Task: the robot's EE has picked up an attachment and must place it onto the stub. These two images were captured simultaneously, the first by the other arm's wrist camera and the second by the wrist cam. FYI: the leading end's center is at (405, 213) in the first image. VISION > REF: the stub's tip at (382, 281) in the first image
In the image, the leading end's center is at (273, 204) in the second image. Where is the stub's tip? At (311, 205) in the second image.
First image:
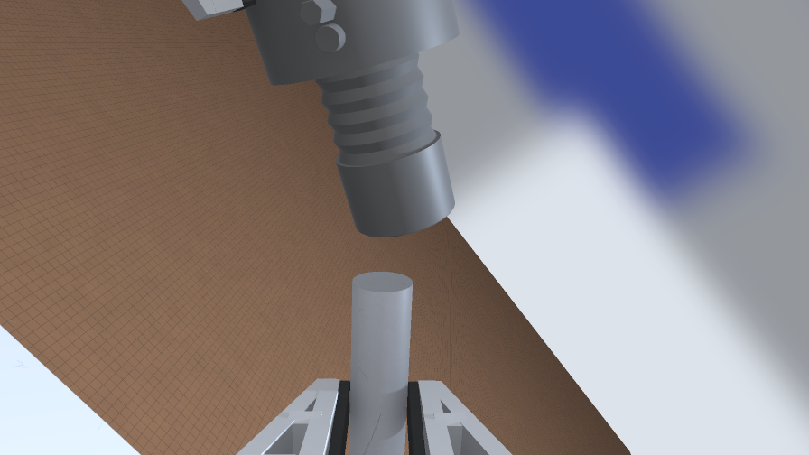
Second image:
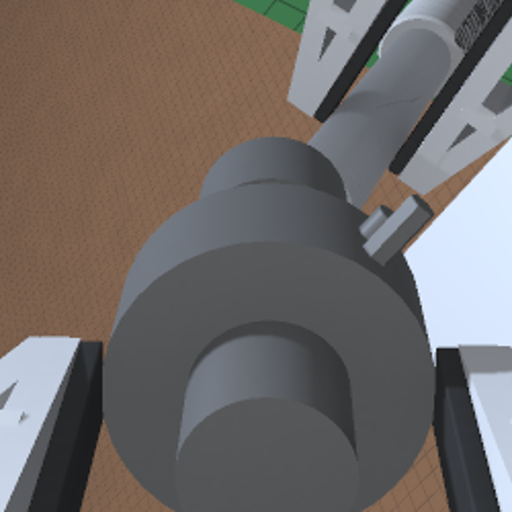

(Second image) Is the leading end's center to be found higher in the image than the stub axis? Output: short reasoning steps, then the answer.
Leading end at (273, 204), stub at (311, 205)
Gap along the axis ≈ 14.2 mm
Pushed straight on, it lands at (310, 158)
Its miss has a component of 46.7 px toward the top of the picture
Scale that way ≈ 7.12 px/mm
Offset = 46.7 / 7.12 = 6.6 mm
So: yes
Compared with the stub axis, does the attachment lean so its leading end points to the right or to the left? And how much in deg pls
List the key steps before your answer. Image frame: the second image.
Leading end at (273, 204)
30 mm back along its center line: (270, 344)
If it were straight, that would be at (165, 337)
The difference has a component of 99.2 px to the right
At about 10.09 px/mm, that's 99.2 / 10.09 = 9.8 mm
Its rear end leans asin(9.8 / 30) = 19° that way, so its leading end points to the left
So: 19° left
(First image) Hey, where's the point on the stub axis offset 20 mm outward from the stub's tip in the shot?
(386, 174)
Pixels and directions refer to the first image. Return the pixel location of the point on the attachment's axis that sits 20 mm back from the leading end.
(374, 98)
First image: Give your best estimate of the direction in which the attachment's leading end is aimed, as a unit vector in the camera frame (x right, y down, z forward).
[0.23, 0.89, 0.40]
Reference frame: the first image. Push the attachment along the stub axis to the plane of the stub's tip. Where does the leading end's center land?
(401, 292)
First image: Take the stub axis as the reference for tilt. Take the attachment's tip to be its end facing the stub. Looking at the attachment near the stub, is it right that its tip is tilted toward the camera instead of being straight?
No
